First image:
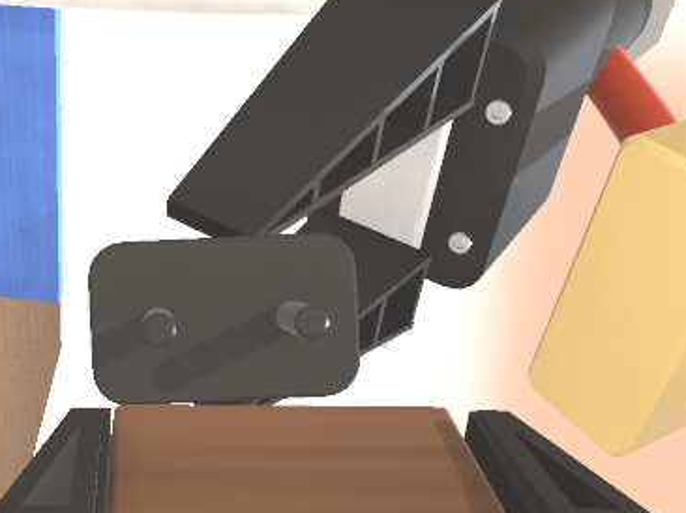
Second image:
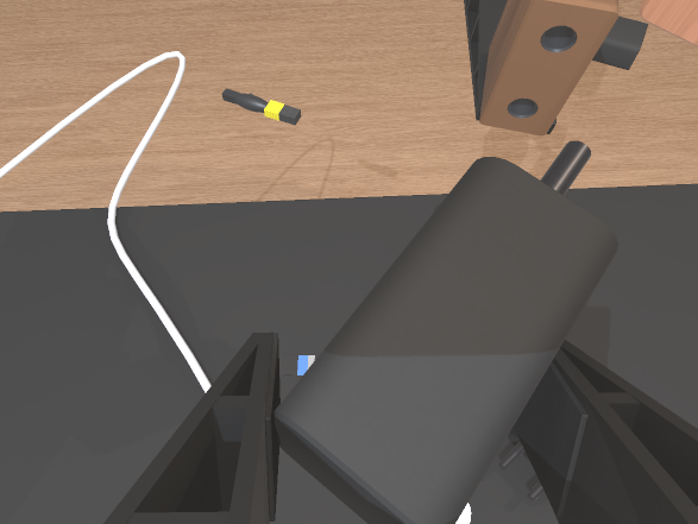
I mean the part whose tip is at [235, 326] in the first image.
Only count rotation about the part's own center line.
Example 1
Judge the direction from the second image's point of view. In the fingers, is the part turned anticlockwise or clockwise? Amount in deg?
Clockwise, 4°
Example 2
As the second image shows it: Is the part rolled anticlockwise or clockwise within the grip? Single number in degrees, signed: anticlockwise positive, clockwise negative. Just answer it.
-4
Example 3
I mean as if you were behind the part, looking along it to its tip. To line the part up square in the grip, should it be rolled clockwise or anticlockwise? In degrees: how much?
Anticlockwise, 4°
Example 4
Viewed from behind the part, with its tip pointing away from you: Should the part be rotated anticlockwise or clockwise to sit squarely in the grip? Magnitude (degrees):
Anticlockwise, 4°
